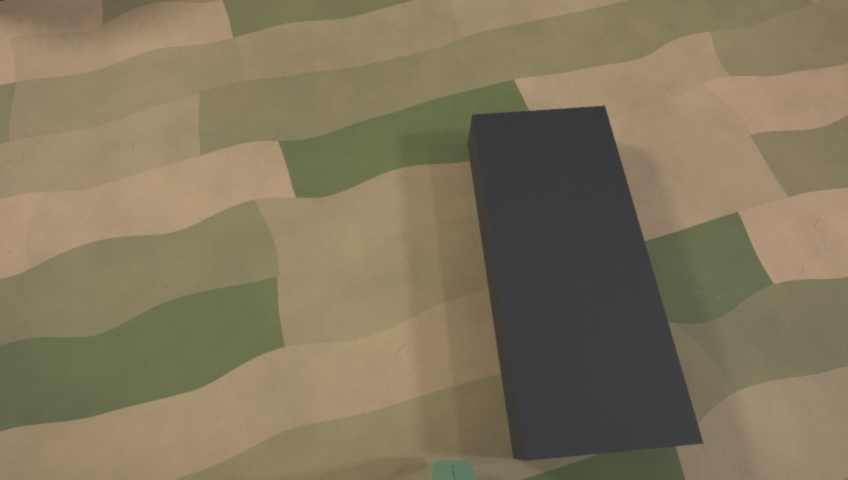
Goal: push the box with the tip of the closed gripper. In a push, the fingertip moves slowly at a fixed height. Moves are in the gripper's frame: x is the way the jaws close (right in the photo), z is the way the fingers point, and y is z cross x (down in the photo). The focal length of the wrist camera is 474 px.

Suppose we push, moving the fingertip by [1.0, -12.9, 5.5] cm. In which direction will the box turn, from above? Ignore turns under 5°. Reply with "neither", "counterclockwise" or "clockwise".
neither
